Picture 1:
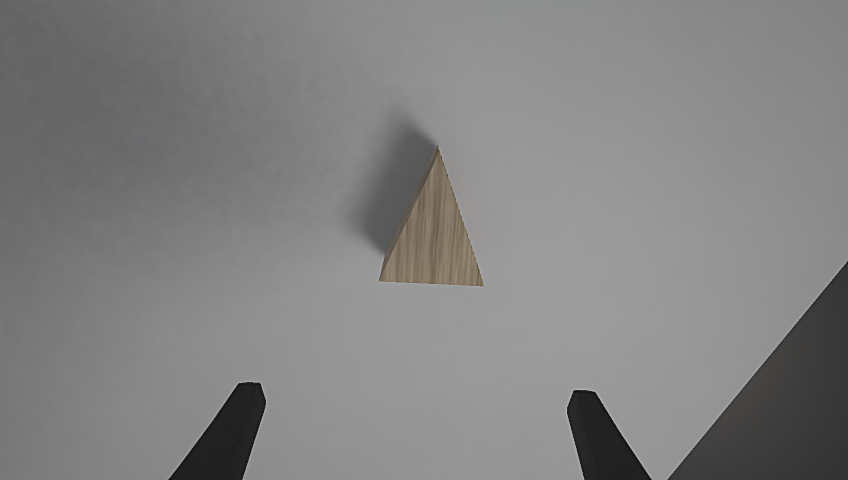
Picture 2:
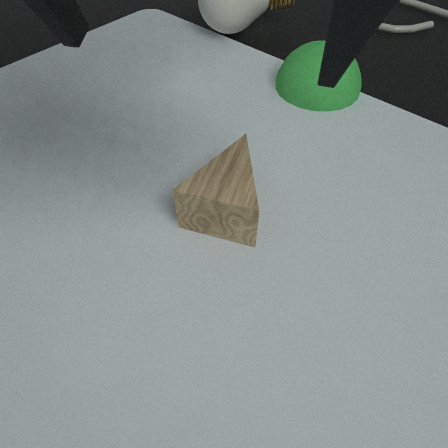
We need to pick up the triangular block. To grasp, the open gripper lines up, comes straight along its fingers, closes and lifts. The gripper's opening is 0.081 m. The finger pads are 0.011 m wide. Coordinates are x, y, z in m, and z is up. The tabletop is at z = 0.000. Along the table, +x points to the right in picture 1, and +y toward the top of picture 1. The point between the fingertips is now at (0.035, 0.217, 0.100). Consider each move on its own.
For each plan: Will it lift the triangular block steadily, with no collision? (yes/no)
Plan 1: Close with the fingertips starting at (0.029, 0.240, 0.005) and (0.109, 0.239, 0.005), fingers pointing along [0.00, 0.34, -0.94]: no
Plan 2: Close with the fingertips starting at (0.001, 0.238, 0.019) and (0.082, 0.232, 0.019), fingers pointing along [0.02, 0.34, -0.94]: yes
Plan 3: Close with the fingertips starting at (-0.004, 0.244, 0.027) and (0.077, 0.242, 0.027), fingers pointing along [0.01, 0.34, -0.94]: yes
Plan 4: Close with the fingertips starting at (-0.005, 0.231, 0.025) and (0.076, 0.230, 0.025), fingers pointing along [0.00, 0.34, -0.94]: yes
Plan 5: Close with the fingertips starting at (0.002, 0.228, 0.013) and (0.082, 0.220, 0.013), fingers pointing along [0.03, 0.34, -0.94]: yes
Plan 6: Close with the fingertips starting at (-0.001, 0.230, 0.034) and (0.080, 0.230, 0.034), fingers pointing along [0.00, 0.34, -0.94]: no
